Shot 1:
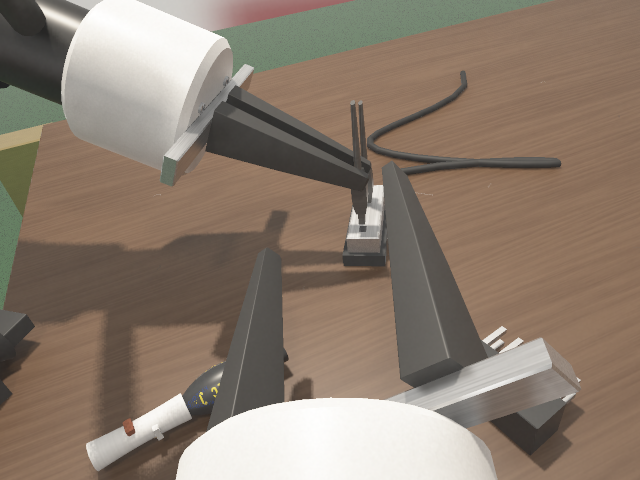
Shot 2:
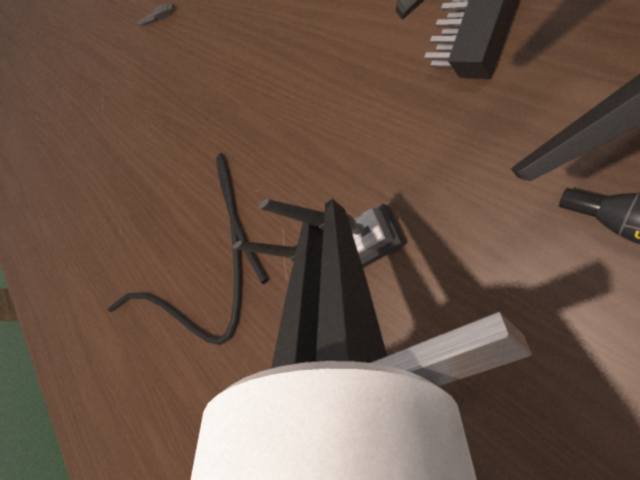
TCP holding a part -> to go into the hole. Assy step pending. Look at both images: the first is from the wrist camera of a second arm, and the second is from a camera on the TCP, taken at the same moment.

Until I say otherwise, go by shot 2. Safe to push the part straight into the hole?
Yes. It's lined up and straight, so guide it straight in.
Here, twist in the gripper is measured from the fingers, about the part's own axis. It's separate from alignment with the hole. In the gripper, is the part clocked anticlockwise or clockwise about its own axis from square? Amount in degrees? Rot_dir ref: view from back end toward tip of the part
Can't tell exactly from this view: somewhere between 7° clockwise and 22° anticlockwise. A closer look or another angle would help.
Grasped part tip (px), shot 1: (362, 221)
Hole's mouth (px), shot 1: (362, 229)
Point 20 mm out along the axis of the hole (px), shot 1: (360, 197)
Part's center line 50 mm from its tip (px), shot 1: (355, 135)
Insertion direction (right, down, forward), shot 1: [0.12, 0.79, 0.60]
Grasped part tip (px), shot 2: (360, 229)
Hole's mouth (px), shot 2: (365, 231)
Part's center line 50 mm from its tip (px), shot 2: (293, 211)
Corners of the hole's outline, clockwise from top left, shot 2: (359, 230), (368, 225), (371, 232), (362, 237)
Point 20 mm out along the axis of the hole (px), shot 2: (343, 225)
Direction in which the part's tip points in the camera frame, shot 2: [0.60, 0.13, 0.79]
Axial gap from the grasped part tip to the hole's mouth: 4.7 mm
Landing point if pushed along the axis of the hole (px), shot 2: (365, 231)
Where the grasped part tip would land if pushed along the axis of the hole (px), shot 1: (362, 229)
